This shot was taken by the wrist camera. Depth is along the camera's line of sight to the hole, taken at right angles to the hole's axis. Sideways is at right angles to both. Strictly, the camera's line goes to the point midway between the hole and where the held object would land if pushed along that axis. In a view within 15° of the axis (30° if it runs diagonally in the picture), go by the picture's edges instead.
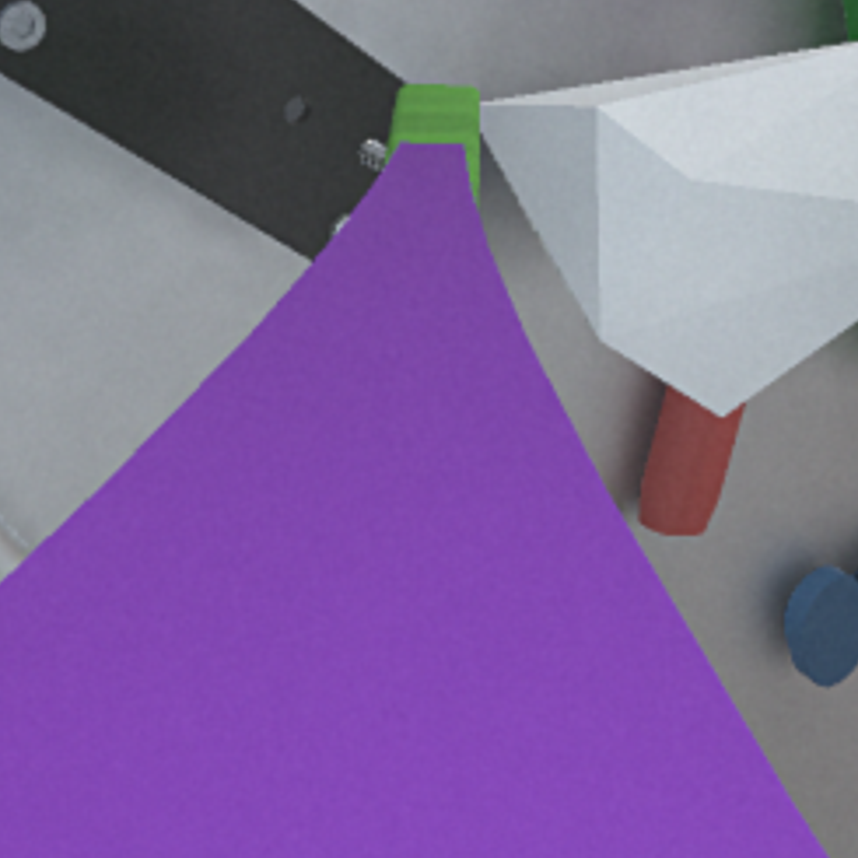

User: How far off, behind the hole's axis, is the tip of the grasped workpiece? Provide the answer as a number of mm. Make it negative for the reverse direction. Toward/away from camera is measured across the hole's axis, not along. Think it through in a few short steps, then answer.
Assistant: Tip at [370, 151], hole at [298, 110]
Gap along the axis ≈ 19.5 mm
Pushed straight in, it lands at [291, 113]
Its miss has a component of 4.9 px toward the viewer
Scale that way ≈ 7.16 px/mm
Offset = 4.9 / 7.16 = 0.7 mm
Final answer: -0.7

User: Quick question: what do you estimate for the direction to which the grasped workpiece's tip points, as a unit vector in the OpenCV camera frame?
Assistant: [-0.47, -0.30, 0.83]

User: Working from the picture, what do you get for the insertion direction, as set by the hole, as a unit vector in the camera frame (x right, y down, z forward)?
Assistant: [-0.55, -0.22, 0.80]

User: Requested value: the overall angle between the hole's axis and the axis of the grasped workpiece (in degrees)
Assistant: 7°
